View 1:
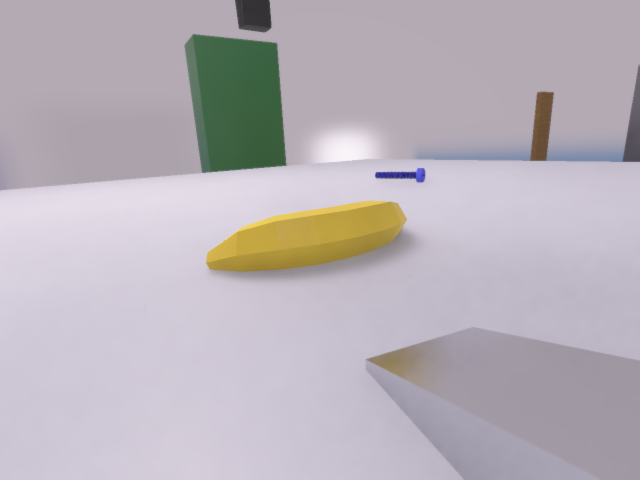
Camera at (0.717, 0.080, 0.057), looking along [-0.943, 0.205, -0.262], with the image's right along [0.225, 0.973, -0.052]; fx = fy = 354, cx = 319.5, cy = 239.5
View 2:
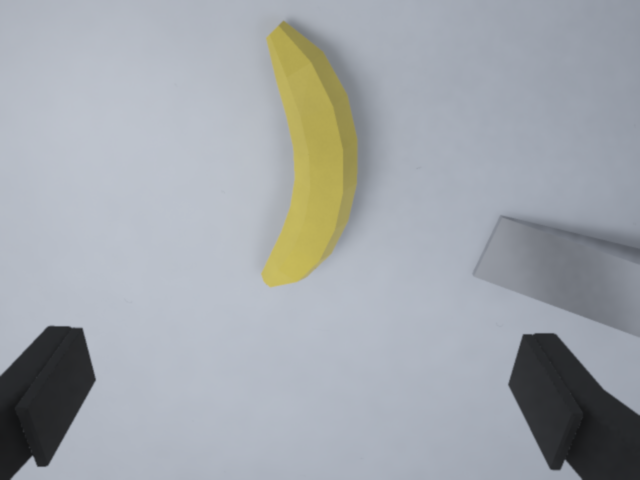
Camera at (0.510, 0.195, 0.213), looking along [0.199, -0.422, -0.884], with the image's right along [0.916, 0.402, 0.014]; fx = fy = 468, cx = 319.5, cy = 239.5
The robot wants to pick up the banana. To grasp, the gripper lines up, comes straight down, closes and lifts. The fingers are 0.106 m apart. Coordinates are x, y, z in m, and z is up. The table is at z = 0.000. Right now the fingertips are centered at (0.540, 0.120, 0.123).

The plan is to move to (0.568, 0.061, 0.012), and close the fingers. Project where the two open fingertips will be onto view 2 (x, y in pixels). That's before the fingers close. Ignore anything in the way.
(211, 306) and (413, 309)

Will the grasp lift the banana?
No

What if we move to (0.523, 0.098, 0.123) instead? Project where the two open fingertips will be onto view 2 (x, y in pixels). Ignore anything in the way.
(8, 394) and (413, 399)

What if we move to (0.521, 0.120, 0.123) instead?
(7, 329) and (447, 335)

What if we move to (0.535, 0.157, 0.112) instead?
(119, 203) and (567, 213)

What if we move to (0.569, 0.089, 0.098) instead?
(190, 396) and (504, 399)

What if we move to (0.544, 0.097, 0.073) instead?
(146, 308) and (436, 313)

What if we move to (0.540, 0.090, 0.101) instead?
(100, 374) and (434, 378)
